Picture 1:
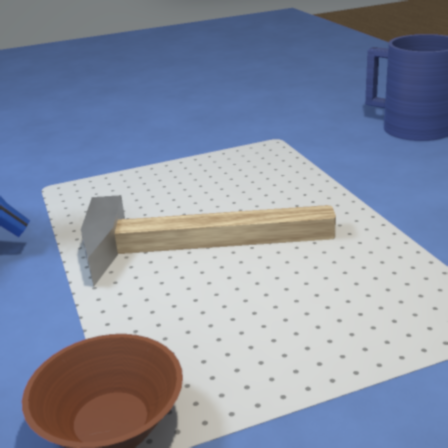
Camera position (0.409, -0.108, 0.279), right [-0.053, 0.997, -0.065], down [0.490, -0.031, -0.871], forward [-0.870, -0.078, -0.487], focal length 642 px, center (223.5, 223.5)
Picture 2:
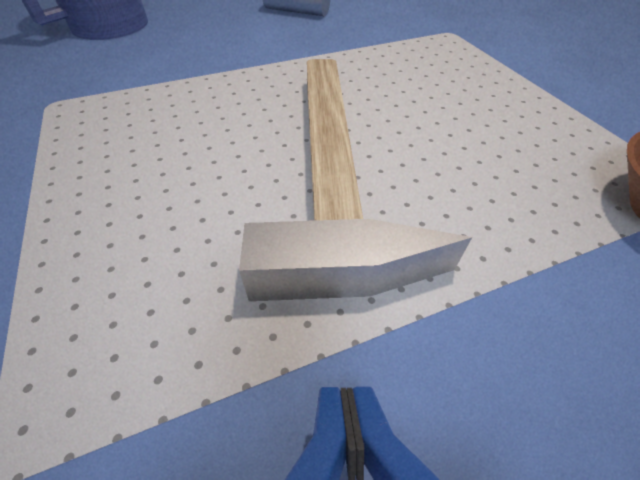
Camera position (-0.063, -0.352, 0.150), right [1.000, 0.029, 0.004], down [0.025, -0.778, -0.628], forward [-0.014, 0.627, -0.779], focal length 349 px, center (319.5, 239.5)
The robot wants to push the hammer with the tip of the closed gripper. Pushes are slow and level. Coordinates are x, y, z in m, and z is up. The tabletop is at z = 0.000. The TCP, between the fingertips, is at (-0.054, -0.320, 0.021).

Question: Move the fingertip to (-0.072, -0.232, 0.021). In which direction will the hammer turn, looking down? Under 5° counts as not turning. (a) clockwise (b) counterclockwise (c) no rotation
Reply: a
